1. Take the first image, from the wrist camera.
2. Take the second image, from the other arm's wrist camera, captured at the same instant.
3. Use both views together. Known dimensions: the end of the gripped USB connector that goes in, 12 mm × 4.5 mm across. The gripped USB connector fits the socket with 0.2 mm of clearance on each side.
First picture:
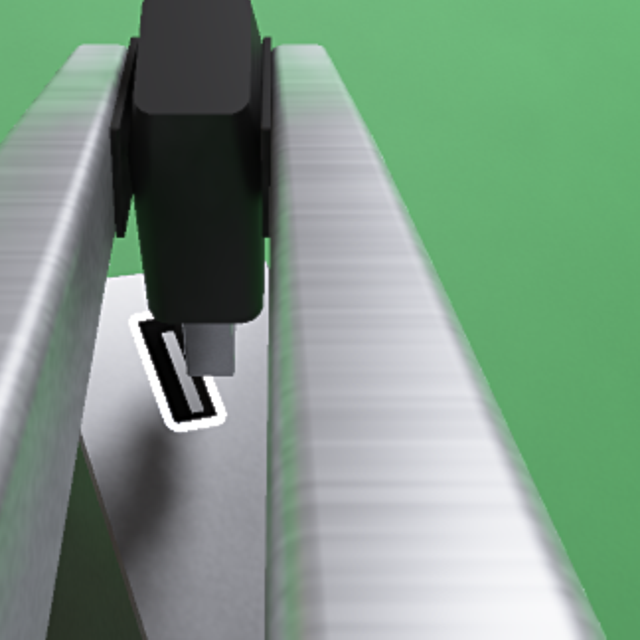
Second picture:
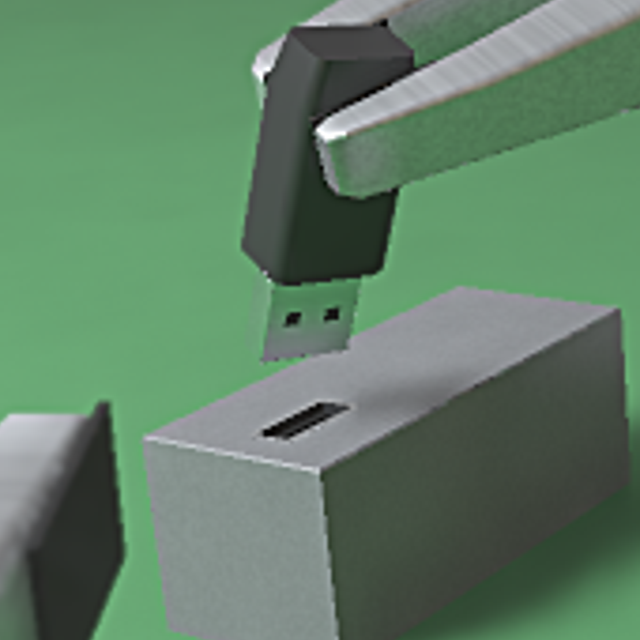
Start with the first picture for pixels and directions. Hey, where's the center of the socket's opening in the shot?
(176, 367)
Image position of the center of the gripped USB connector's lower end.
(212, 322)
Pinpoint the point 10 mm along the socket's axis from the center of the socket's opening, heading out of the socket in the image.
(204, 309)
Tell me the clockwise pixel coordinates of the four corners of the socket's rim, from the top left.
(135, 321), (178, 314), (218, 416), (174, 424)
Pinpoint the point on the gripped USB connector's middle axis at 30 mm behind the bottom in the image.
(199, 130)
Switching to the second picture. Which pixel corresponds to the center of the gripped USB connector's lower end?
(295, 348)
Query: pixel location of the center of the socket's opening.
(305, 420)
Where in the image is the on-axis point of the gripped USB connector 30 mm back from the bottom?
(337, 122)
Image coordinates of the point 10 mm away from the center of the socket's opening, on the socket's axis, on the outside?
(296, 341)
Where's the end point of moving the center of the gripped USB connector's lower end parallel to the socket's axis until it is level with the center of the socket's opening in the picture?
(303, 417)
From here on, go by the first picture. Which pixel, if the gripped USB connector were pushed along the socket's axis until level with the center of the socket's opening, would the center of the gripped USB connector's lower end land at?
(187, 373)
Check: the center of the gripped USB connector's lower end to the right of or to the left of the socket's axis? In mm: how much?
Right, 1.3 mm
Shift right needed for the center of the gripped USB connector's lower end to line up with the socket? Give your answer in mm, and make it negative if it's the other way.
-1.3
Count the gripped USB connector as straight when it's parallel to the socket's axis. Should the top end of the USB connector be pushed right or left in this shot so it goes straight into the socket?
Right.
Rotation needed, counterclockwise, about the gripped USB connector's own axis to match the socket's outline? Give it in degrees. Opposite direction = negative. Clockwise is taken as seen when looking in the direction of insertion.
22
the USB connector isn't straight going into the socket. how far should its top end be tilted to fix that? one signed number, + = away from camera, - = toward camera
+13°
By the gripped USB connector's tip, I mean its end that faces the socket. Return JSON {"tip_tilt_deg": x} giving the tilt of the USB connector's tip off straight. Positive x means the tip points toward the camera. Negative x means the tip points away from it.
{"tip_tilt_deg": -13}
